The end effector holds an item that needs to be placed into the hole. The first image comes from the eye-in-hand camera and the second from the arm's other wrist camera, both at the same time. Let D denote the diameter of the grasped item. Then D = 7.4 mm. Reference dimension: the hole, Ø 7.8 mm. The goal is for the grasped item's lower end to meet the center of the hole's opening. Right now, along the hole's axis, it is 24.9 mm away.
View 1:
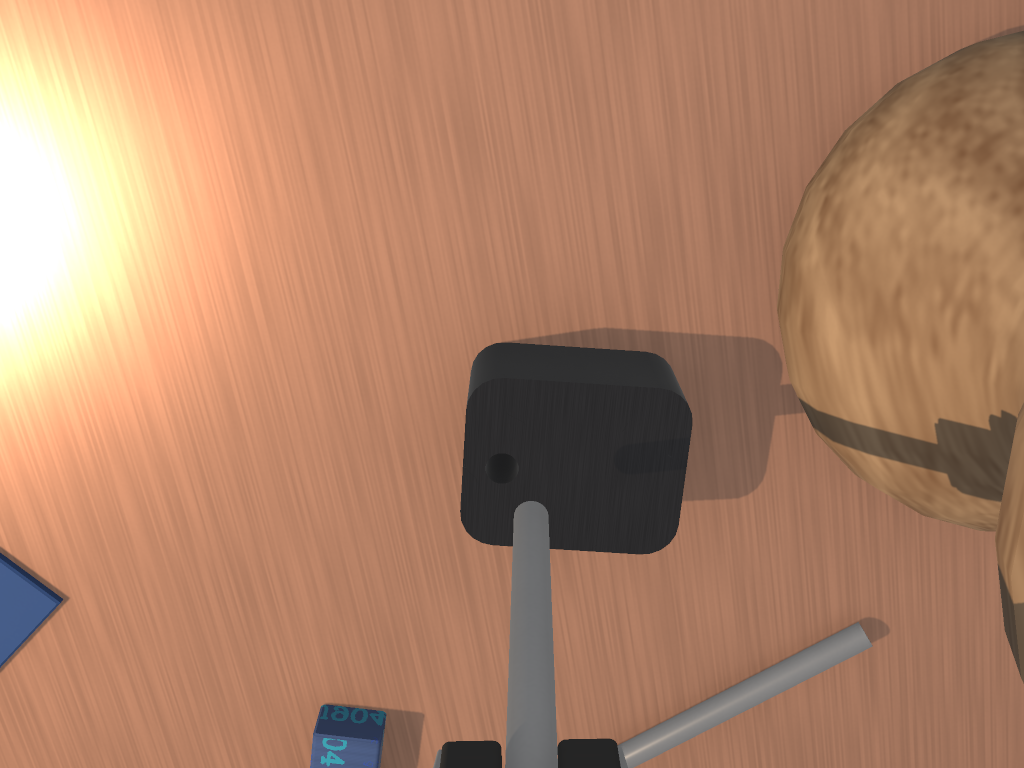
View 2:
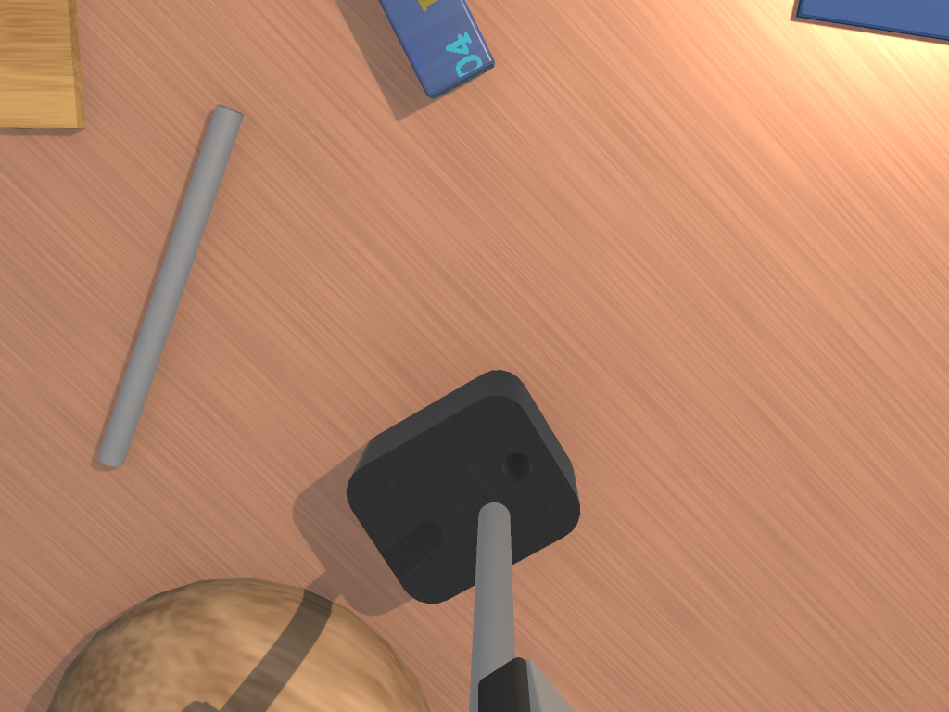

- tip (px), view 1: x=531, y=516
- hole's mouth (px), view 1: x=502, y=468
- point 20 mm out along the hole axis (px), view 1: x=501, y=506
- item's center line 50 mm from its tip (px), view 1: x=531, y=648
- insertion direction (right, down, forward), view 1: [0.00, -0.33, 0.94]
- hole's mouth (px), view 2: x=517, y=467
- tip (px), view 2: x=494, y=517
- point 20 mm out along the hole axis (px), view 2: x=517, y=495
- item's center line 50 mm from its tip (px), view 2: x=493, y=623
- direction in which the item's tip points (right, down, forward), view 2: [0.02, -0.22, 0.98]
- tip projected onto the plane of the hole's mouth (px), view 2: x=496, y=480
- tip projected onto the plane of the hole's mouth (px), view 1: x=529, y=469

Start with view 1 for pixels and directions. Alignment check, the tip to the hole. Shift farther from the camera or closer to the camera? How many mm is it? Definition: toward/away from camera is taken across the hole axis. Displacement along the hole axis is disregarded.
closer, 0.1 mm

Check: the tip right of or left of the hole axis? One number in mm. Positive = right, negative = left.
6.5

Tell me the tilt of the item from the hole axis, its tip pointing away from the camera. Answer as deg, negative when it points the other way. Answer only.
0.8

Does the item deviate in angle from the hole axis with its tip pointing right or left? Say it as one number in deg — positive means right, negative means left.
0.8

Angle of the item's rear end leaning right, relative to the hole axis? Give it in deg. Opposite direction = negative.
-0.8

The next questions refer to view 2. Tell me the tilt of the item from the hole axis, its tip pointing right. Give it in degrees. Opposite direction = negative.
-1.1

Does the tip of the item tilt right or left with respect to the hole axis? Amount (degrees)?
left, 1.1°
